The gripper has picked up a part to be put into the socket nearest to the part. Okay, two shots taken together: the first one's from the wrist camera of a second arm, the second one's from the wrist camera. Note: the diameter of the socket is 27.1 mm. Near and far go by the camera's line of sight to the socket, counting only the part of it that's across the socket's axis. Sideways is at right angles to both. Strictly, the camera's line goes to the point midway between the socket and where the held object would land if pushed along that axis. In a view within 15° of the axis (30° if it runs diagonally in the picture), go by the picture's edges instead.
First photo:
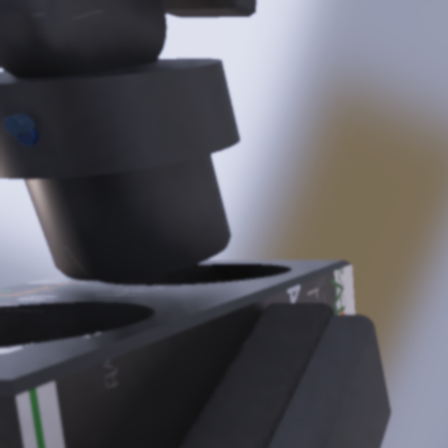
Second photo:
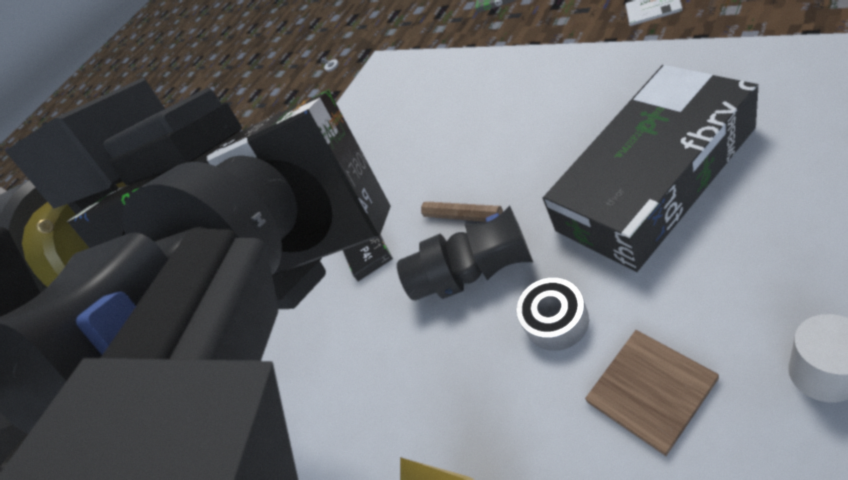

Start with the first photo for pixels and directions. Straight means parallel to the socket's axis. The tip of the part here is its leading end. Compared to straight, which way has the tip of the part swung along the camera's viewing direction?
Away from the camera
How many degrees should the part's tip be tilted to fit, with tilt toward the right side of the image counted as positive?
-8°
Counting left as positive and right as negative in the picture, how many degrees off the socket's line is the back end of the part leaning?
8°
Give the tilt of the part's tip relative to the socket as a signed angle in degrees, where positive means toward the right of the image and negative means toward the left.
+8°
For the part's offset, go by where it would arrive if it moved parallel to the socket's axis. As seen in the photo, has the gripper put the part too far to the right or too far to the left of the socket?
It has put it too far to the left.
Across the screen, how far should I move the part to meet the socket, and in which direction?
6.5 mm to the right
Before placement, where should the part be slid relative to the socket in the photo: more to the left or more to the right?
It should be slid more to the right.
